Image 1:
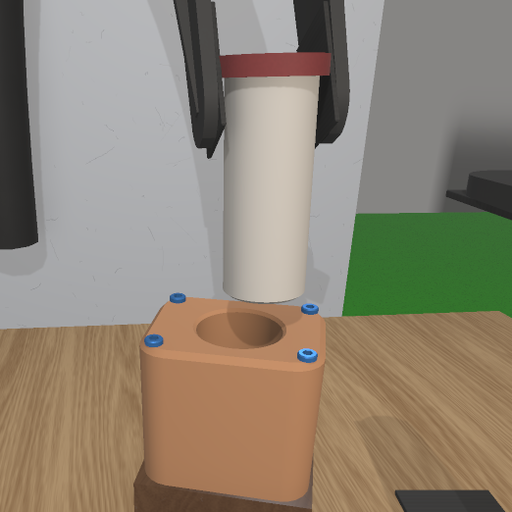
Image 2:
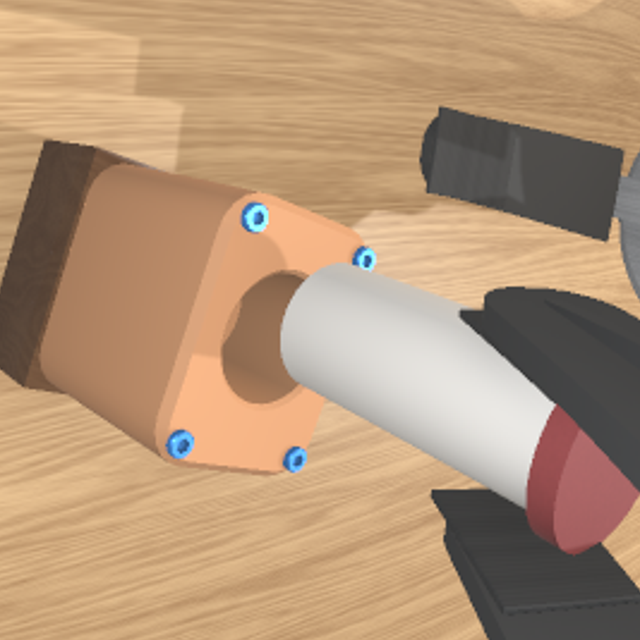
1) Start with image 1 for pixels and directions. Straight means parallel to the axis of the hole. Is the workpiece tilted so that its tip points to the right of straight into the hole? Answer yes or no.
yes

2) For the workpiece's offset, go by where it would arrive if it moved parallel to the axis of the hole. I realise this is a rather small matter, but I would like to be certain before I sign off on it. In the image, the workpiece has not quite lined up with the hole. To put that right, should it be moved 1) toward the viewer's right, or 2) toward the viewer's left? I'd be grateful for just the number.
2

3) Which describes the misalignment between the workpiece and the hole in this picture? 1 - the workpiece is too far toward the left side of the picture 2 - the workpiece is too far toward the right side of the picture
2

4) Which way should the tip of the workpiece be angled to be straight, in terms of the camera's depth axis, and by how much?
Away from the camera, 3°

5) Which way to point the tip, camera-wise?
Away from the camera.

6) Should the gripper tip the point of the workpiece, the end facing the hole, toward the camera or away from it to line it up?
Away from it
